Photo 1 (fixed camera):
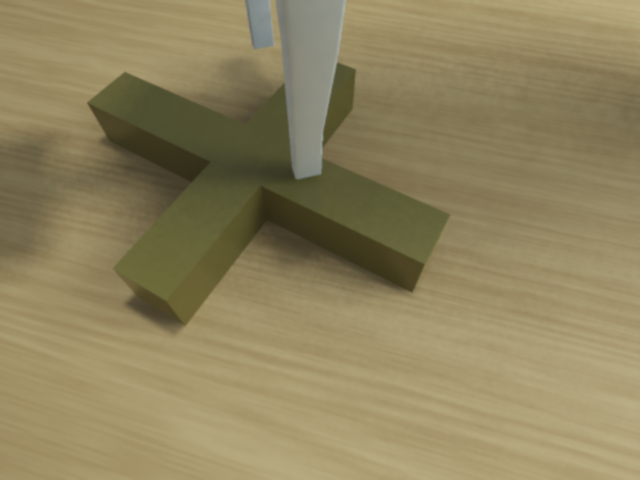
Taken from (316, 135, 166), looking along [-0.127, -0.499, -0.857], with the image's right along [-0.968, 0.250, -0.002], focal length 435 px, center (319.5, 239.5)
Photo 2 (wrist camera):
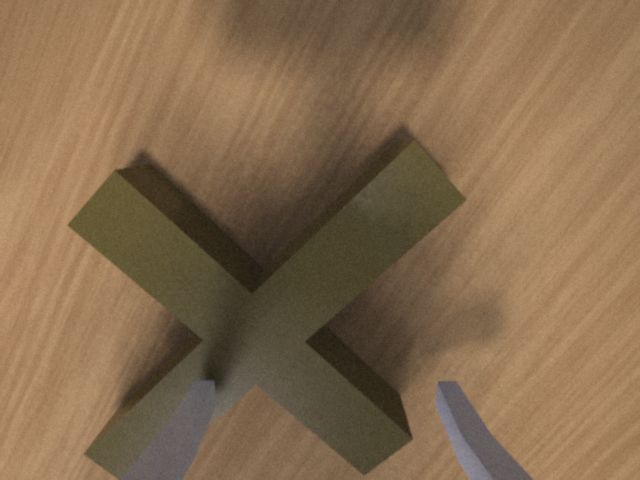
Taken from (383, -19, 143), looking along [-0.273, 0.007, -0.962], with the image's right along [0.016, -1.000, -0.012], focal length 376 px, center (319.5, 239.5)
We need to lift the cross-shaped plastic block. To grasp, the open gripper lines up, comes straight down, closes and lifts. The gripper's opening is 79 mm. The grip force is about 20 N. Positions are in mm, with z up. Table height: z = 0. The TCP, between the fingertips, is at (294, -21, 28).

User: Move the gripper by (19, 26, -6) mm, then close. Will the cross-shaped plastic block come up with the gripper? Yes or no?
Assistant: Yes
